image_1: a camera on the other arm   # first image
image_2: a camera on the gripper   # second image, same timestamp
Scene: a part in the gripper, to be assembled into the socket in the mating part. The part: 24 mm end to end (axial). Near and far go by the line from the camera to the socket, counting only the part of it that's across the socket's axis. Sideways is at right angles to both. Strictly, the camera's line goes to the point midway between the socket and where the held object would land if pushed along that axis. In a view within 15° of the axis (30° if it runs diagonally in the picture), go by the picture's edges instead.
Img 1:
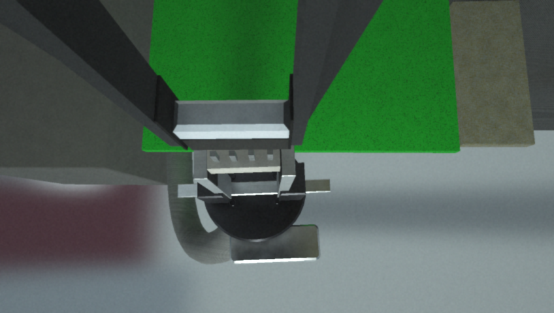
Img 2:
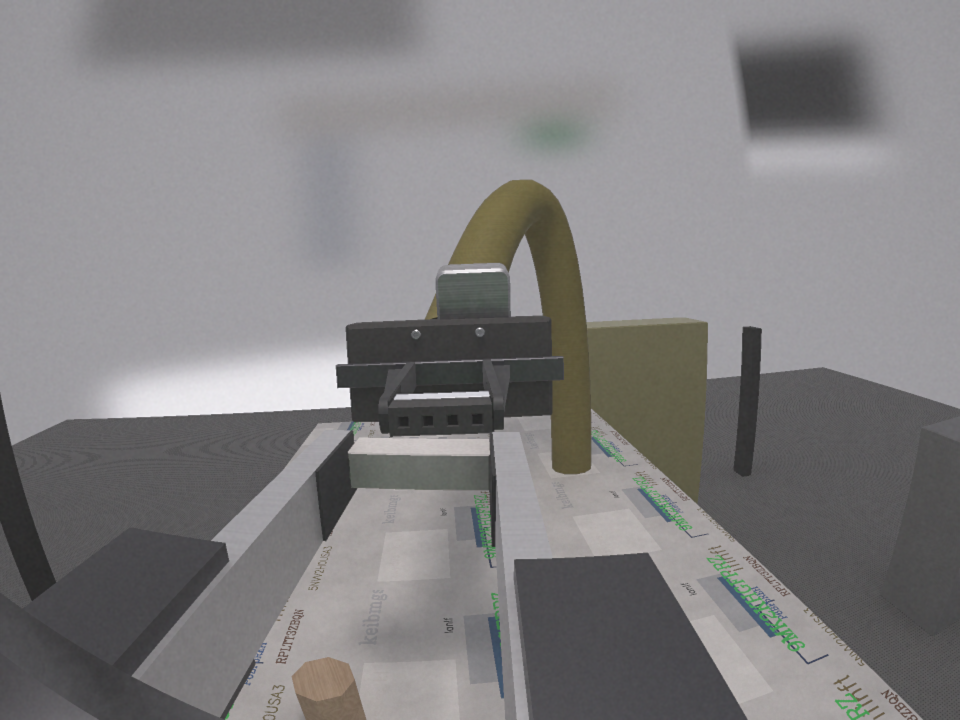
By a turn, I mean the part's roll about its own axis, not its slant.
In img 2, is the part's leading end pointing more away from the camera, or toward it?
away
